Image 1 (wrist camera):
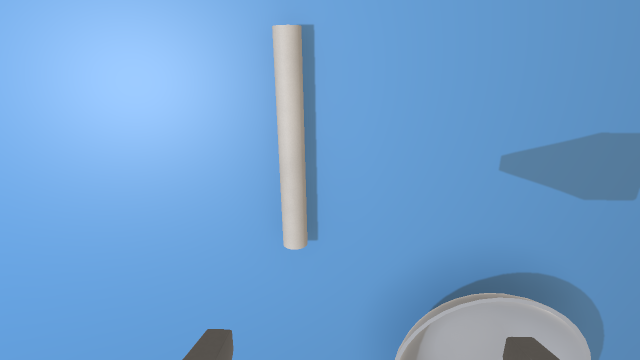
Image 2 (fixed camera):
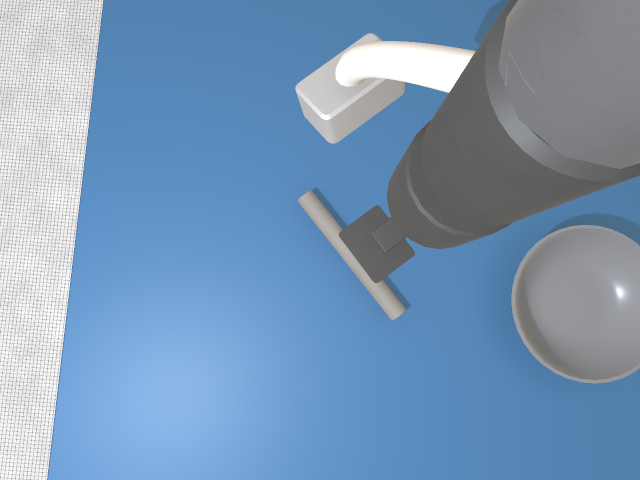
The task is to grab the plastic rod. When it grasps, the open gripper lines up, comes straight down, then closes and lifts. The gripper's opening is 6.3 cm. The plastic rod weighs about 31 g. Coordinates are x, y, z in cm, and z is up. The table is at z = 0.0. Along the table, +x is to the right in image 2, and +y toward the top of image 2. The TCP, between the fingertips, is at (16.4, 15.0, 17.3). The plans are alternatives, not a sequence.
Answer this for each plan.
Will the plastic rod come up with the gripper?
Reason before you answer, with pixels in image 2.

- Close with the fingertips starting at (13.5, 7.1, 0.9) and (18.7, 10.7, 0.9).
Open fingertips: (356, 324) and (410, 285)
Their height above the table: 0.9 cm
Way in: clear.
The fingers overlap it by 0.9 cm from their tips.
Width at the pads: 1.7 cm
Once gripped, the pads press on it head-on.
Weight: about 31 g
Center of mass: (351, 254), 5.7 cm horizontally from the middle of where it's gripped
The pads can hold that.
Answer: Yes

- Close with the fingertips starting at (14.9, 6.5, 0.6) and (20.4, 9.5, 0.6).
Open fingertips: (370, 330) and (427, 298)
Their height above the table: 0.6 cm
Way in: clear.
The fingers overlap it by 1.2 cm from their tips.
Width at the pads: 1.7 cm
Once gripped, the pads press on it about 5° from head-on.
Weight: about 31 g
Center of mass: (351, 254), 7.2 cm horizontally from the middle of where it's gripped
The pads can hold that.
Answer: Yes
